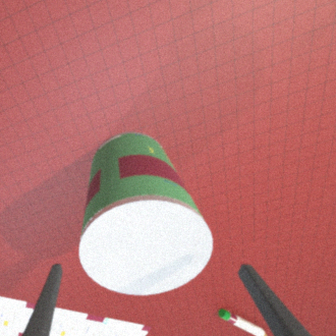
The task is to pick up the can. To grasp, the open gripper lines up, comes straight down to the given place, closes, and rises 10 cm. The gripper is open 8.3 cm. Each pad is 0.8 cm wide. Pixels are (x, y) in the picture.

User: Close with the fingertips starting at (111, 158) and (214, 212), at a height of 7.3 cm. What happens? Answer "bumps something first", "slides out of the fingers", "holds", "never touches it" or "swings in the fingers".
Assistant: slides out of the fingers
